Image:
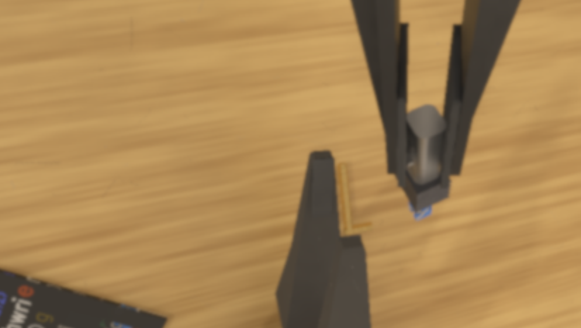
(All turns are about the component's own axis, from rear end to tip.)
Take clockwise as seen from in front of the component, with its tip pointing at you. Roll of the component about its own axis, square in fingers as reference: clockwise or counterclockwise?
clockwise
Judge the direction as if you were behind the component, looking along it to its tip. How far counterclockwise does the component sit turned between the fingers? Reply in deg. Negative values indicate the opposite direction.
29
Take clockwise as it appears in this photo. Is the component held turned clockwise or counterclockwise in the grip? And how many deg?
counterclockwise, 29 deg
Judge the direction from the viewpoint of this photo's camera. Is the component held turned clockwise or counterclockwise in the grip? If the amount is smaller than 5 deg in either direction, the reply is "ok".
counterclockwise
